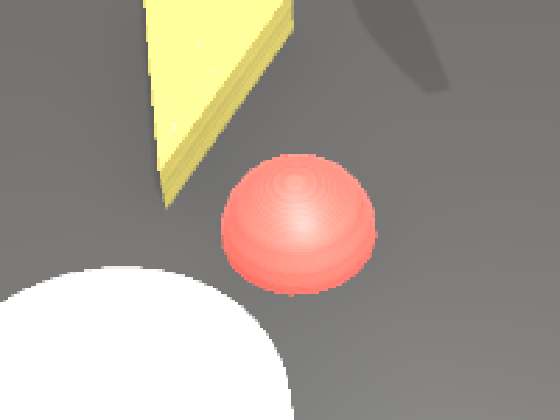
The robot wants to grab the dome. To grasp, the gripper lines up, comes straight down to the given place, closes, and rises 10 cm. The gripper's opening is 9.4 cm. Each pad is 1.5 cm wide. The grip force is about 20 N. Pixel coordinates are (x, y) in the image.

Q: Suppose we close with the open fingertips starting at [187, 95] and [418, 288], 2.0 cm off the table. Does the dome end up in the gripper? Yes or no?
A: No
